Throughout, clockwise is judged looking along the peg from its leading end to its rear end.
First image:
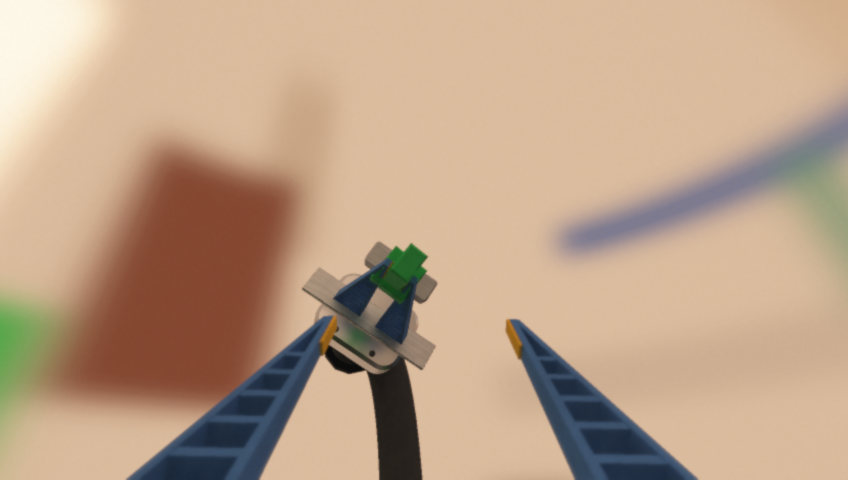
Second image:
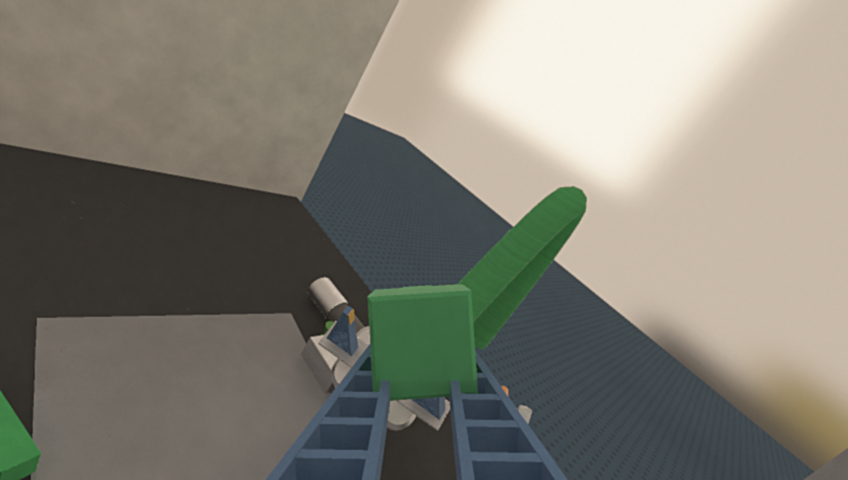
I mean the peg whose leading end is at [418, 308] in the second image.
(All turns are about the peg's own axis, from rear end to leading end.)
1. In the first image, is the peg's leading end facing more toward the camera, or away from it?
toward
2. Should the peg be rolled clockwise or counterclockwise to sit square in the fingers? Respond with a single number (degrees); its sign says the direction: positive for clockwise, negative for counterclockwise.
-4.6
